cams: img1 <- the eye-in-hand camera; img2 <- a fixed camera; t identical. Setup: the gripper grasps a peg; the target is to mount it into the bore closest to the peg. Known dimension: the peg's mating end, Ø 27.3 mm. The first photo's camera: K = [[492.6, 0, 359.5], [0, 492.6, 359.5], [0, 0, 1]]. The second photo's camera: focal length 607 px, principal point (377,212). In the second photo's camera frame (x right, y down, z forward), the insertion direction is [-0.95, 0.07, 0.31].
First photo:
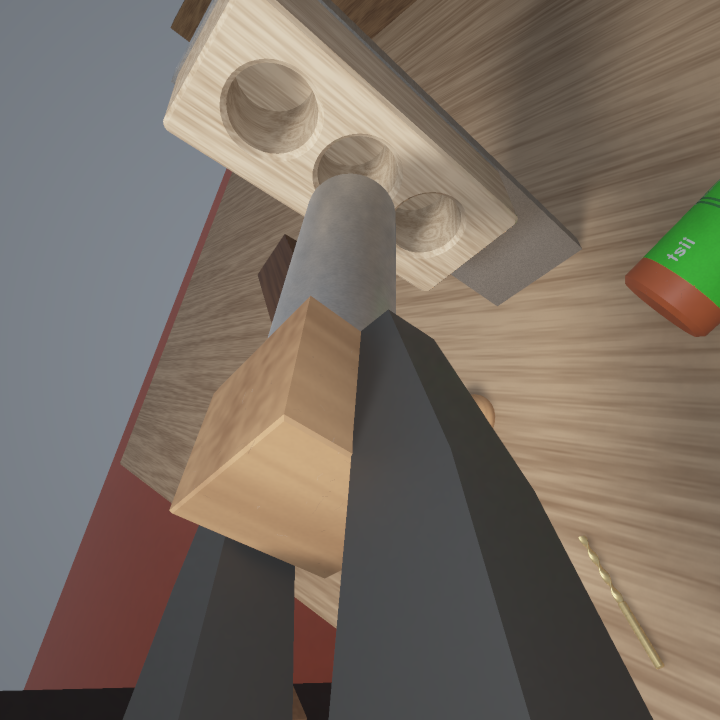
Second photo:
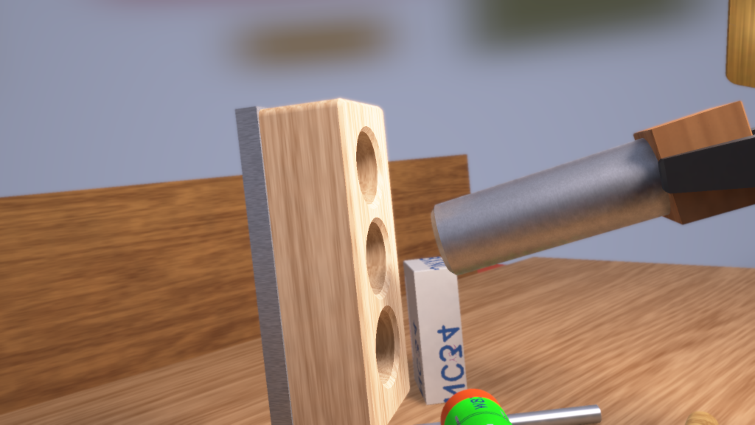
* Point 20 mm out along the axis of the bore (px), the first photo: (362,213)
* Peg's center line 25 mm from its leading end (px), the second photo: (507,221)
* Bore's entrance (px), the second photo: (379,258)
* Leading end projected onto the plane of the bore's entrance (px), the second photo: (378,245)
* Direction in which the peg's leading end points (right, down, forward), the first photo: [0.05, -0.66, 0.75]
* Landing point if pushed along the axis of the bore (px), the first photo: (347,169)
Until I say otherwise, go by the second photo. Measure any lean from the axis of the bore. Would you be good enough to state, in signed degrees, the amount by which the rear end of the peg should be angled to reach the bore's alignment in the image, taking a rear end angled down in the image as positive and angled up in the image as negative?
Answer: +14°
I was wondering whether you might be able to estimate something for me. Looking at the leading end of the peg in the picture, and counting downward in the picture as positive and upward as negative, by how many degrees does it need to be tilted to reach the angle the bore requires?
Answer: -14°
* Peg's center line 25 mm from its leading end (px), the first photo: (345,255)
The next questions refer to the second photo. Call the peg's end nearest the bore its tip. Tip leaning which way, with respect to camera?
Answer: Toward the camera.
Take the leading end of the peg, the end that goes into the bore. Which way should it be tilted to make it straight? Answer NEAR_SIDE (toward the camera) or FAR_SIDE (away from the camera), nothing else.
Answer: FAR_SIDE
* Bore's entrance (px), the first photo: (358,177)
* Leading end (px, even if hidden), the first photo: (351,214)
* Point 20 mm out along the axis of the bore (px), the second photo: (430,255)
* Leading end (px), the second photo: (441,241)
